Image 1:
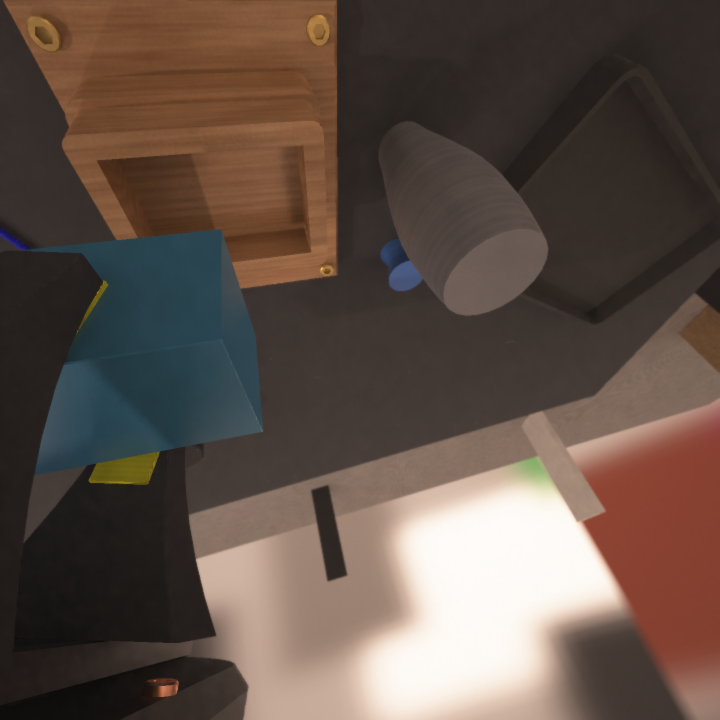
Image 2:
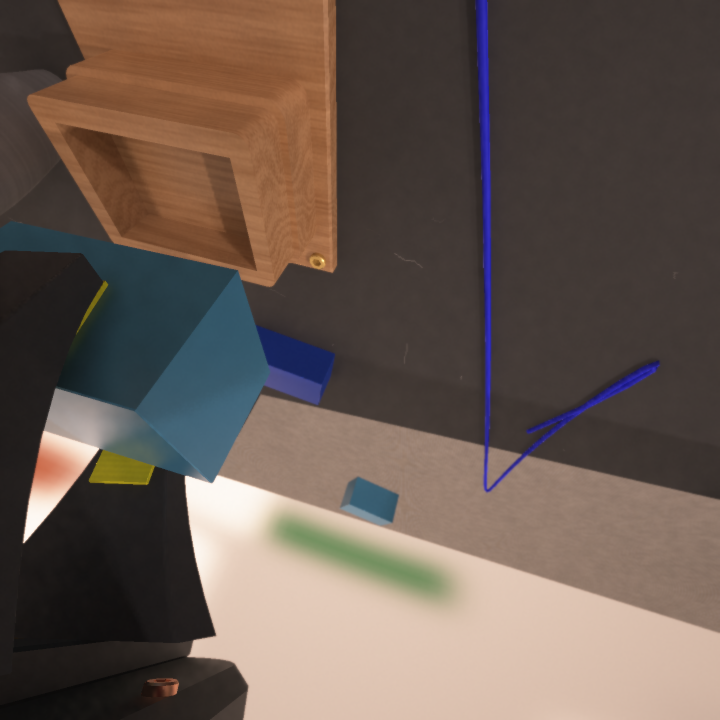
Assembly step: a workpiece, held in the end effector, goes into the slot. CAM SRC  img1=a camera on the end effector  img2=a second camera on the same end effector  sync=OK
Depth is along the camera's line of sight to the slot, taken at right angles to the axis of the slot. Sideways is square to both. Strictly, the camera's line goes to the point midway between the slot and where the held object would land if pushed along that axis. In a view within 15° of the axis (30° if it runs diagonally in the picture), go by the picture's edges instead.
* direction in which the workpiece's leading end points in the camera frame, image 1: [-0.22, -0.79, 0.57]
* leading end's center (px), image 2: (157, 305)
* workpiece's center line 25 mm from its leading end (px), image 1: (109, 403)
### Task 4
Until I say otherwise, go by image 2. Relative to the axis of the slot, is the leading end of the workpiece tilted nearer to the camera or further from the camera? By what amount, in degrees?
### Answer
further, 1°
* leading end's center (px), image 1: (130, 305)
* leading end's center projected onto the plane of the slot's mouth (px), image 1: (144, 219)
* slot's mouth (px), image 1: (223, 214)
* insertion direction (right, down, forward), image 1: [-0.25, -0.79, 0.56]
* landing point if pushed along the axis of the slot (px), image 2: (233, 222)
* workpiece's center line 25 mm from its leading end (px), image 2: (73, 402)
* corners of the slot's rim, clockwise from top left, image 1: (96, 160), (303, 145), (311, 252), (156, 272)
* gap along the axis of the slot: 33 mm
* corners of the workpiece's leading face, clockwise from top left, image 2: (12, 220), (238, 269), (270, 371), (104, 328)
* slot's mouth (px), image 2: (166, 204)
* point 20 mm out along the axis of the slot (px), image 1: (225, 258)
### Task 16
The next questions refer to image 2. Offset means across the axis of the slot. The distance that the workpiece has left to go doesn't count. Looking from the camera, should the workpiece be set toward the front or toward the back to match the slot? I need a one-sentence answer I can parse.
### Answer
It should be set toward the back.
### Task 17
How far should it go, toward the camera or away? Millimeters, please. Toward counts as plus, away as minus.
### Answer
-15 mm
